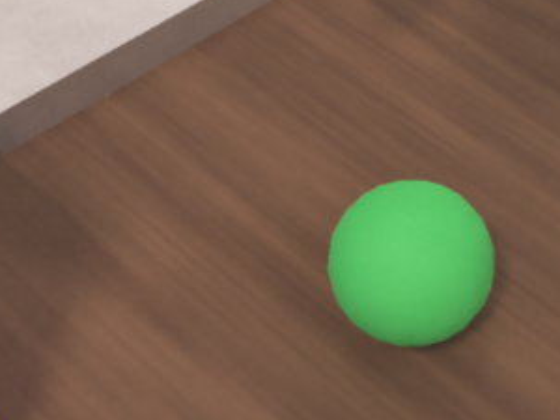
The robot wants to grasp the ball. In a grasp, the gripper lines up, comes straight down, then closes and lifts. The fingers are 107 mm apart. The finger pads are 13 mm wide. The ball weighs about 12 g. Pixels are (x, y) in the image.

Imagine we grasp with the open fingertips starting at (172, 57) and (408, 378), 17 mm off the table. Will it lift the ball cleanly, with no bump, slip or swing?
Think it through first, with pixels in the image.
Way in: clear.
The fingers overlap it by 15 mm from their tips.
They only catch its edge, so the first finger pushes it aside.
Answer: No.
